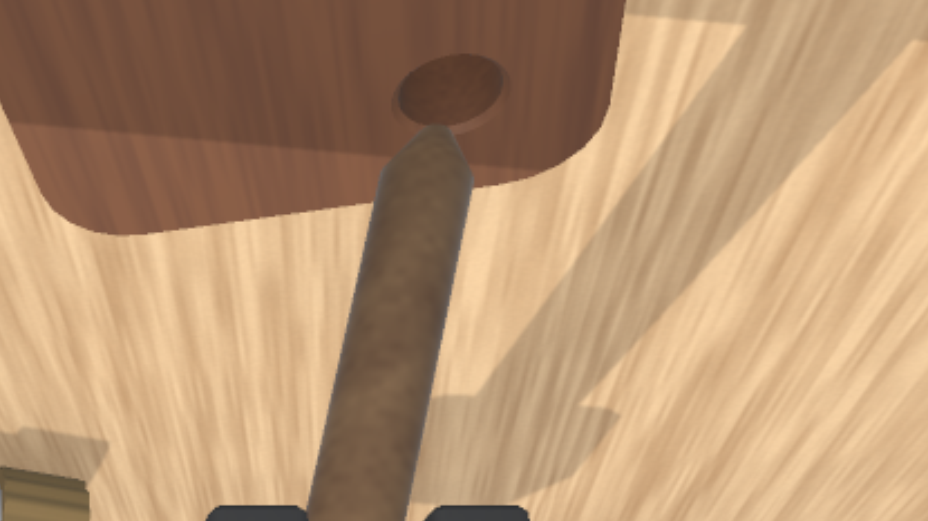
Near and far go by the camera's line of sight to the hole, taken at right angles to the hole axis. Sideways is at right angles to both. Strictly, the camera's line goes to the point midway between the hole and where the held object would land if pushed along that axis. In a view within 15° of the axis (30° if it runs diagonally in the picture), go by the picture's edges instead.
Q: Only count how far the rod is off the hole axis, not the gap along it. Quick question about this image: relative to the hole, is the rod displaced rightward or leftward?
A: It's displaced leftward.

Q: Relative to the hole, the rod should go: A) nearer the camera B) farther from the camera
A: B

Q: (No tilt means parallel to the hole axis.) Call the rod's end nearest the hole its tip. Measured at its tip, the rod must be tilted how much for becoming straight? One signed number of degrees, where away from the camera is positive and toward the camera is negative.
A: +2.2°

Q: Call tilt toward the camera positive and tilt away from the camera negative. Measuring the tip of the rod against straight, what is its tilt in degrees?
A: +2.2°

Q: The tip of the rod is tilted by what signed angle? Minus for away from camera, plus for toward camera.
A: +2.2°

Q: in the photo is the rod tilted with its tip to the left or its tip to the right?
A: right
